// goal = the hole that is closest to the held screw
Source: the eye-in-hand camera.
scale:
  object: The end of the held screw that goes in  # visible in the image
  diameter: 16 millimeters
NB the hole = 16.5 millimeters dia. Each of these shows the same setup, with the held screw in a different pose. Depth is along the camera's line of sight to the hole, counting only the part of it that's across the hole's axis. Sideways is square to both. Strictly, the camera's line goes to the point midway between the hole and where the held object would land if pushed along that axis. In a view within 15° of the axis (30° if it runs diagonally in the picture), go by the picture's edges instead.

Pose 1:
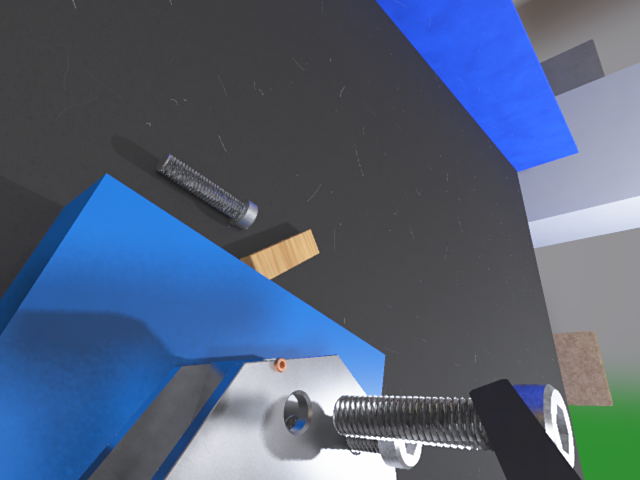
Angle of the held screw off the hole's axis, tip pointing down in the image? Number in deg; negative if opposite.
0
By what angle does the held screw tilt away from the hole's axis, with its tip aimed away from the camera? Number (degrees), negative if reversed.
0
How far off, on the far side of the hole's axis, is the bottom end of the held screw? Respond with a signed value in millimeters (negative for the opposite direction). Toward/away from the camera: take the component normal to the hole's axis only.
0.0
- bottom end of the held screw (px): [343, 414]
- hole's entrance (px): [298, 412]
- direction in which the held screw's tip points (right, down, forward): [-0.75, 0.23, 0.62]

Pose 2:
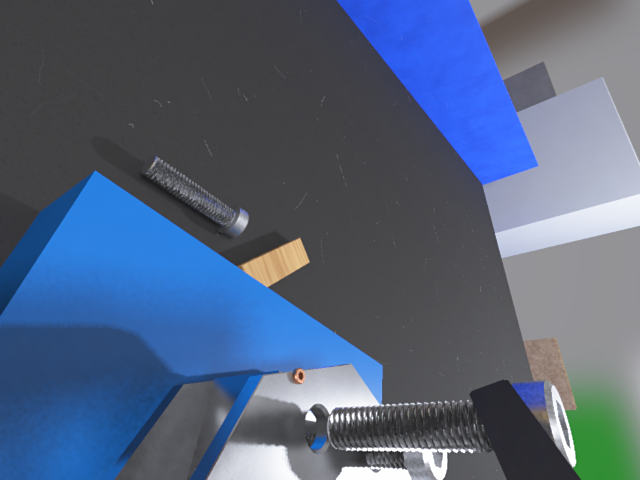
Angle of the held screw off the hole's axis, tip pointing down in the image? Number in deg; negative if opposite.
0
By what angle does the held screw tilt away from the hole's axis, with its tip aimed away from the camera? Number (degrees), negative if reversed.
0
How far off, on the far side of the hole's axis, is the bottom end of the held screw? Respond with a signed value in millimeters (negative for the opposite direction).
0.0
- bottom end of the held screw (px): [337, 427]
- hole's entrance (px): [319, 428]
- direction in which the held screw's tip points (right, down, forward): [-0.80, 0.27, 0.53]

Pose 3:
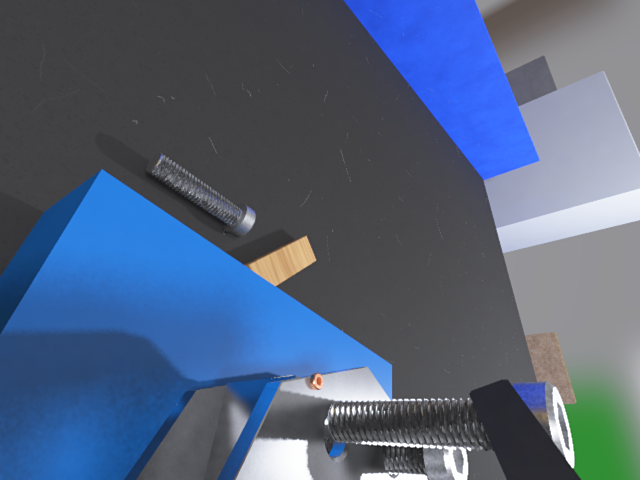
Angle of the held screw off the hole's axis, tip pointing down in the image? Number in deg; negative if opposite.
-2
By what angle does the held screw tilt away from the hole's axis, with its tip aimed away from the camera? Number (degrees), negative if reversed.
0
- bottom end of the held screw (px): [337, 420]
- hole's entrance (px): [337, 434]
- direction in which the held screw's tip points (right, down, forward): [-0.80, 0.24, 0.56]

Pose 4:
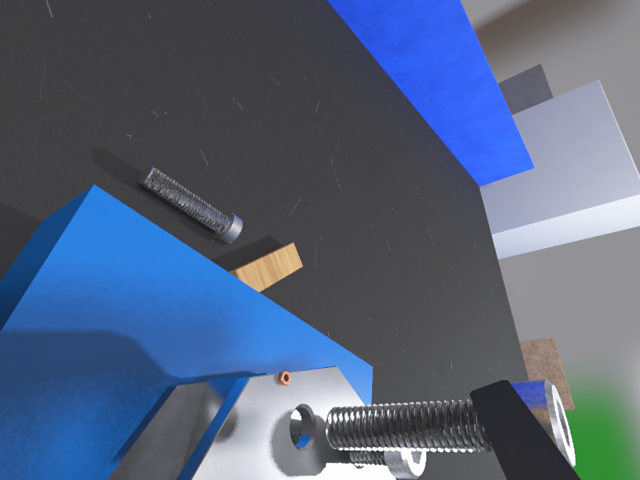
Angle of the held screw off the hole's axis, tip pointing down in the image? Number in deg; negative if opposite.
0
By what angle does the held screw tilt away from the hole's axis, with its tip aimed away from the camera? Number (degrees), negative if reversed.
-1
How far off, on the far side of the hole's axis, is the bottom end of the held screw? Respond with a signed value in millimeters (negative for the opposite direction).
-6.9
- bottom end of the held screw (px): [335, 427]
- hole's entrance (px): [303, 426]
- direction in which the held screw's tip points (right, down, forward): [-0.81, 0.27, 0.52]

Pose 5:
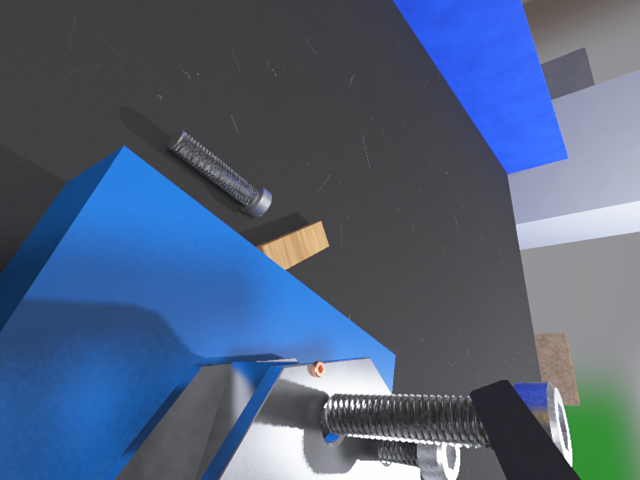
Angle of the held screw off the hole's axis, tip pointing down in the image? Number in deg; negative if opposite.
1
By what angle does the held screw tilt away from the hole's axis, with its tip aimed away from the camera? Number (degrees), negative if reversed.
-1
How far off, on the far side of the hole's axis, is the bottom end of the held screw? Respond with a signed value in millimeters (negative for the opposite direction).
-4.0
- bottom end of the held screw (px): [335, 413]
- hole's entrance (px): [334, 421]
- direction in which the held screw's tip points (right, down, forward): [-0.80, 0.20, 0.56]

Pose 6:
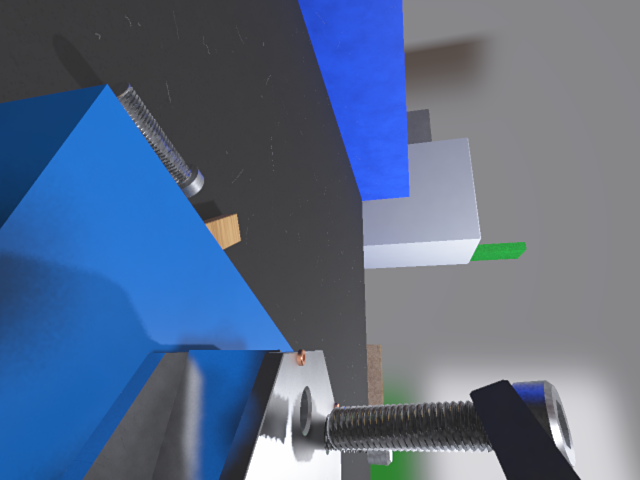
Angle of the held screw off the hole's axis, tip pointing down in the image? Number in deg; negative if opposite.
3
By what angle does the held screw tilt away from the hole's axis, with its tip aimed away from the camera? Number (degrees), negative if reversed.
24
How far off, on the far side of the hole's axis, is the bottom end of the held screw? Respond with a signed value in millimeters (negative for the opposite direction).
-1.3
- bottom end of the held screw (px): [337, 427]
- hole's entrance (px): [306, 410]
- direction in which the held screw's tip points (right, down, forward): [-0.80, 0.27, 0.53]

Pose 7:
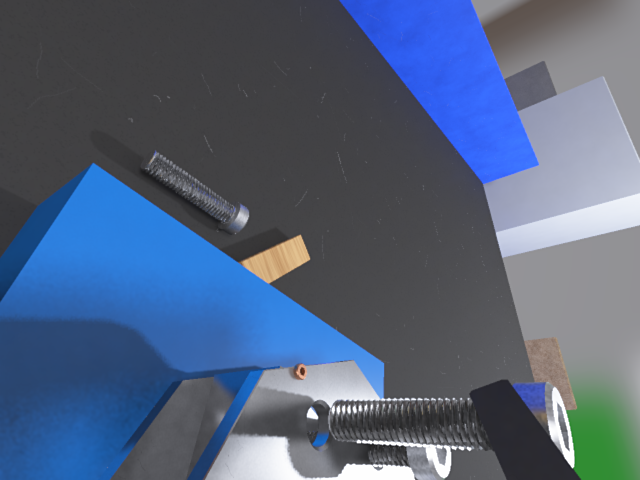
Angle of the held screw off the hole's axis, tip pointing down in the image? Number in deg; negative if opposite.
-3
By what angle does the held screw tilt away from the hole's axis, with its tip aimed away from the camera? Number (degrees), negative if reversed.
1
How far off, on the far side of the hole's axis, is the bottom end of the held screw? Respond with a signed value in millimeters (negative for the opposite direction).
3.8
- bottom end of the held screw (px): [338, 419]
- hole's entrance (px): [320, 424]
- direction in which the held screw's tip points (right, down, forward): [-0.79, 0.24, 0.57]

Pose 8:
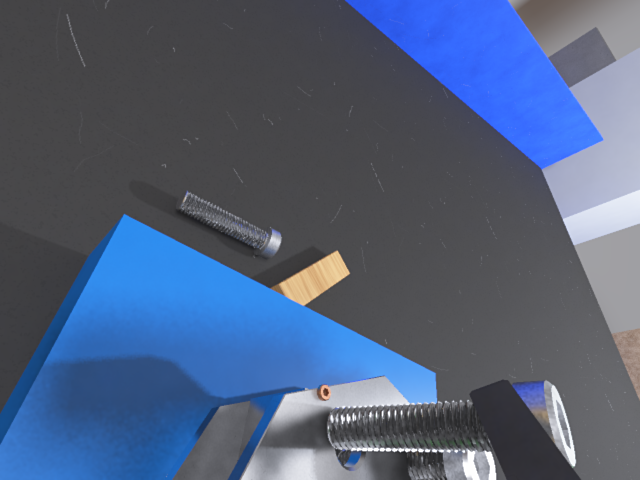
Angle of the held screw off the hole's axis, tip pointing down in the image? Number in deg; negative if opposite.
-3
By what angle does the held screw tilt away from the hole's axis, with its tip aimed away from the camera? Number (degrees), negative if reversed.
-11
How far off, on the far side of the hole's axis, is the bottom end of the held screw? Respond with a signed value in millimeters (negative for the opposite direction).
-8.6
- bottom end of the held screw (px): [337, 427]
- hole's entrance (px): [350, 444]
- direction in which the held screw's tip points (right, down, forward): [-0.80, 0.27, 0.53]
